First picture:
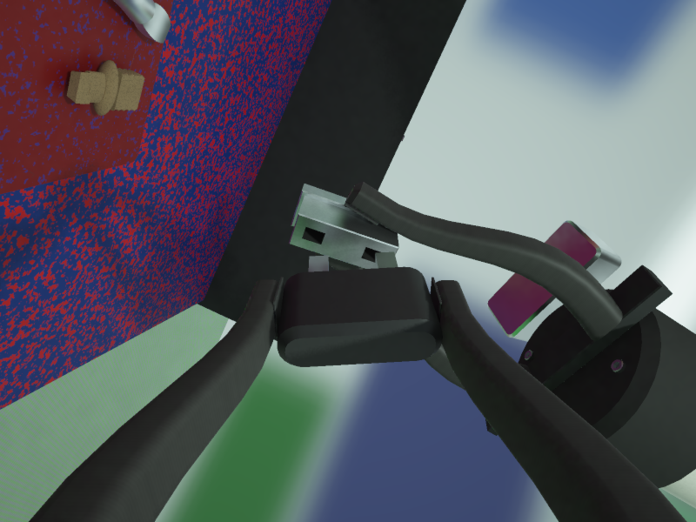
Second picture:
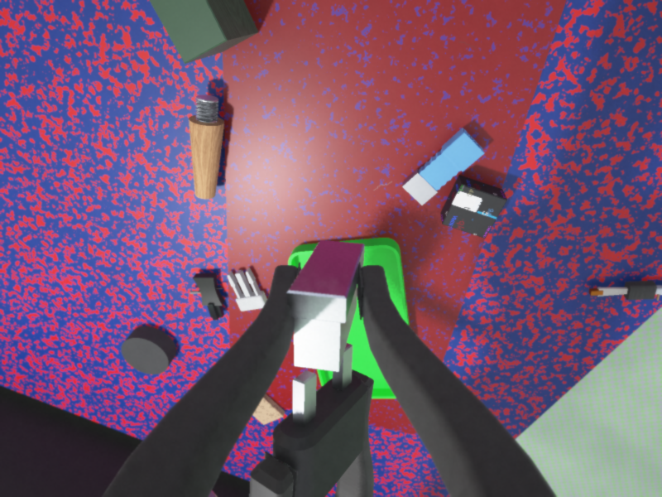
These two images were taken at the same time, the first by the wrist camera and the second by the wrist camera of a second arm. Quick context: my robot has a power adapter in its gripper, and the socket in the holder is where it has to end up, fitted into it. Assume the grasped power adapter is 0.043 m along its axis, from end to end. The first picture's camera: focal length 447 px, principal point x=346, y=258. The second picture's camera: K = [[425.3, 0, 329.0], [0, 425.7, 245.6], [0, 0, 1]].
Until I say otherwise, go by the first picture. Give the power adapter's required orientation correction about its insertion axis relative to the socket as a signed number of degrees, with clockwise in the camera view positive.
21.6°

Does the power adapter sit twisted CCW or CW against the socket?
It sits twisted 21.6° CCW.

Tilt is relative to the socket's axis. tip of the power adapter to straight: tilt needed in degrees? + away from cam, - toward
+2.1°

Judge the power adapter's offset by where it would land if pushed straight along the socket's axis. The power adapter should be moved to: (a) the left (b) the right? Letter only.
a

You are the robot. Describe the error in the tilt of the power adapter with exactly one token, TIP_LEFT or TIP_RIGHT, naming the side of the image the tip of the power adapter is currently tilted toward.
TIP_LEFT

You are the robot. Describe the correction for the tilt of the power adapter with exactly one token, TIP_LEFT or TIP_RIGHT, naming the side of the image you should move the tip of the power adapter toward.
TIP_RIGHT
